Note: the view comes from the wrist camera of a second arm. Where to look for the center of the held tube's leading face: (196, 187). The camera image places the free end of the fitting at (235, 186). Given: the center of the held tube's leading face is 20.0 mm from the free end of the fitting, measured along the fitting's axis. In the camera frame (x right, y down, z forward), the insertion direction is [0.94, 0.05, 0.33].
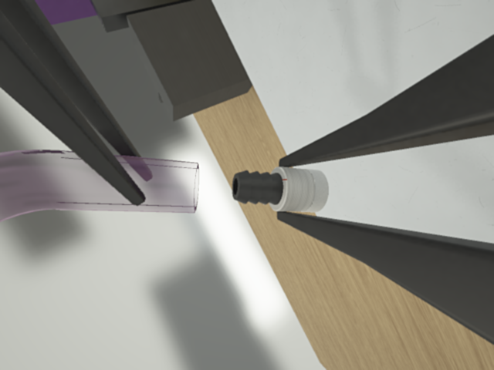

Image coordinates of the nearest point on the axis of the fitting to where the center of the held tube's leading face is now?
(195, 184)

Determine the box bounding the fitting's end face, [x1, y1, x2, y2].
[231, 173, 239, 200]

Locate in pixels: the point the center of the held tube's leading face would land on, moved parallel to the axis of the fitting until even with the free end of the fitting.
(237, 189)

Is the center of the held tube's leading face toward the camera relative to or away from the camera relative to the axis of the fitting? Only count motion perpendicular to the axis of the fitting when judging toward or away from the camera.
Toward

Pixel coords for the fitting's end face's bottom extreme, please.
(234, 200)
